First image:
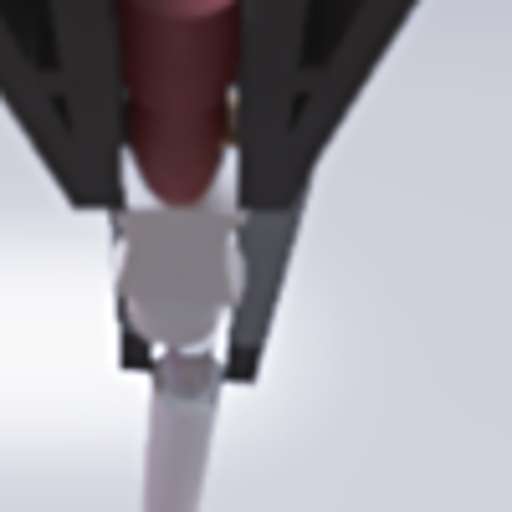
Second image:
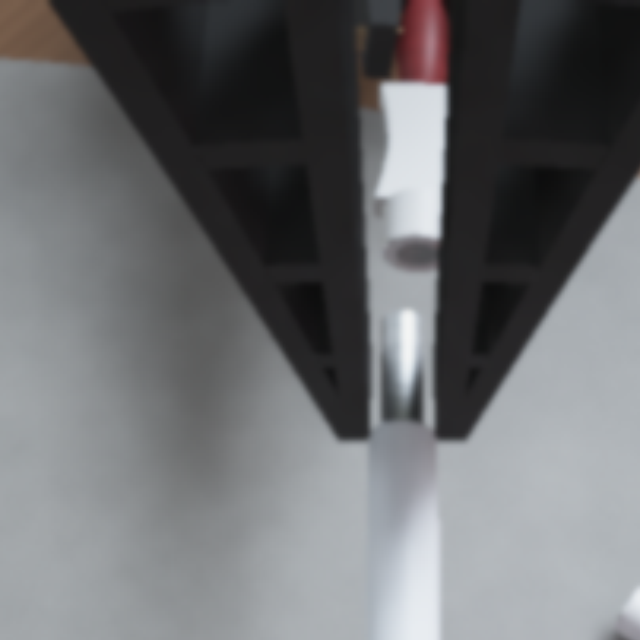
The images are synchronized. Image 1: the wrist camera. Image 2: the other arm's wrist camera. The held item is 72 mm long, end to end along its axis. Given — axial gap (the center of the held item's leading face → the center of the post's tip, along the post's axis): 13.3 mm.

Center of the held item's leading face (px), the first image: (176, 305)
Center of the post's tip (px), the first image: (193, 329)
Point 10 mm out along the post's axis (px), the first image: (197, 299)
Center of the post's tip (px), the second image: (402, 322)
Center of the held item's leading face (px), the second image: (416, 254)
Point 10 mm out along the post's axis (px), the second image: (402, 264)
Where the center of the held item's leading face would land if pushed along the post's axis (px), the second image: (417, 330)
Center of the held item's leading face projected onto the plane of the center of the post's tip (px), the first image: (172, 345)

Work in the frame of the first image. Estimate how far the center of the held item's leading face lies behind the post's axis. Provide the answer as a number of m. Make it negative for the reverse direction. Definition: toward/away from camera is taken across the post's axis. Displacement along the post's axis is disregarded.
-0.0021

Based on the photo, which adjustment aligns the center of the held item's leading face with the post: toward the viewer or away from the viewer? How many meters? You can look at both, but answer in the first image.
Away, 0.0021 m

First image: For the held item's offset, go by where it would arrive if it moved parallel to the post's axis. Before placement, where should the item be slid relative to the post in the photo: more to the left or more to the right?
It should be slid more to the right.

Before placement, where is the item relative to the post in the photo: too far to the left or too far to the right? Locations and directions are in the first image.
It's too far to the left.
